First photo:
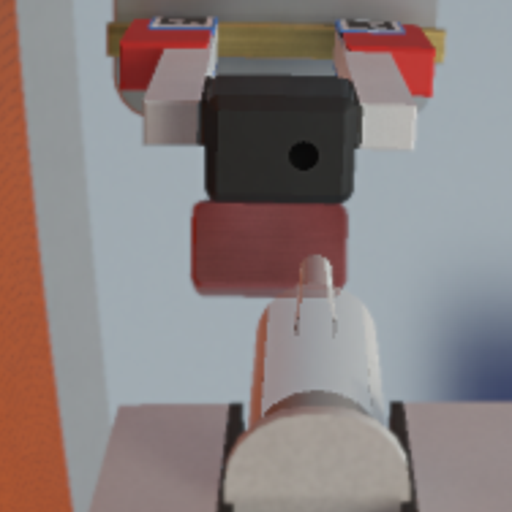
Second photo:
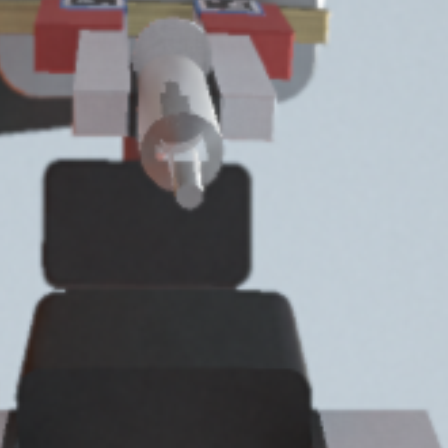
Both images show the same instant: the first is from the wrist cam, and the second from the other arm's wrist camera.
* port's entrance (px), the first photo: [303, 155]
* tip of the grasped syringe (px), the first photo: [315, 268]
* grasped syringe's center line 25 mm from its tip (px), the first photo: [315, 345]
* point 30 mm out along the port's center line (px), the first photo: [309, 204]
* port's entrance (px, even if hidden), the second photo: [202, 364]
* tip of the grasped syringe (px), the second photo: [189, 196]
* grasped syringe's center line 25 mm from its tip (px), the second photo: [181, 148]
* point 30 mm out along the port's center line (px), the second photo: [196, 265]
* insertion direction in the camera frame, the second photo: [0.00, 0.50, -0.87]
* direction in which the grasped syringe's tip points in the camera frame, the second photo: [0.04, 0.52, -0.86]
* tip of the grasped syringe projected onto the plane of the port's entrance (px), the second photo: [200, 370]
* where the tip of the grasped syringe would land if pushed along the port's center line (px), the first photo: [302, 152]
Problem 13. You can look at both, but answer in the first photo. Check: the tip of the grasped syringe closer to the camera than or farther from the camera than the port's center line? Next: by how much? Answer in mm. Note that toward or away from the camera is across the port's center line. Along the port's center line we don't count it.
0.8 mm closer
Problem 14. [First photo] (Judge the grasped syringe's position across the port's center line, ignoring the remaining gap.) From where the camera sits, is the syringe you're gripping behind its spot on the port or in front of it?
In front
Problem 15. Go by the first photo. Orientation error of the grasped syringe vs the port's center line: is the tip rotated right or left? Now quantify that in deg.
2° right
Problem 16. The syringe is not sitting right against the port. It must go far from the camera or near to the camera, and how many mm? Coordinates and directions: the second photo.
Near to the camera, by 0.7 mm.
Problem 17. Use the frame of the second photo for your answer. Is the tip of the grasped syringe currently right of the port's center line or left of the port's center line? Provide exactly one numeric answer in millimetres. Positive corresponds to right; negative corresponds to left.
-0.3
